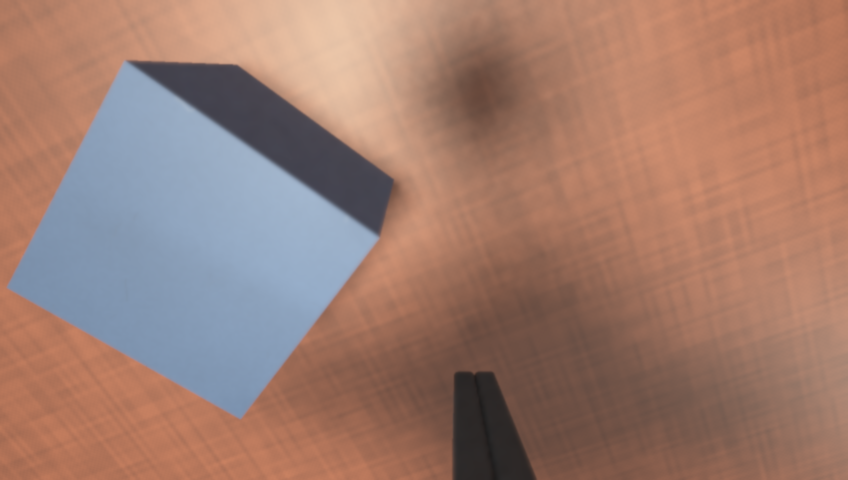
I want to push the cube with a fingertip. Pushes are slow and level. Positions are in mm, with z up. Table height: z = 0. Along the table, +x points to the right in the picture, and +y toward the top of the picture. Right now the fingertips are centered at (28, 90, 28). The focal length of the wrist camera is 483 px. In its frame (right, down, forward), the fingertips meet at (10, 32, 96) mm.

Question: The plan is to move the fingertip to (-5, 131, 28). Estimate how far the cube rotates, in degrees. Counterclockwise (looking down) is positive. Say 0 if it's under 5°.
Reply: 37

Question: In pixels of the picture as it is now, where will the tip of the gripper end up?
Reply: (285, 199)
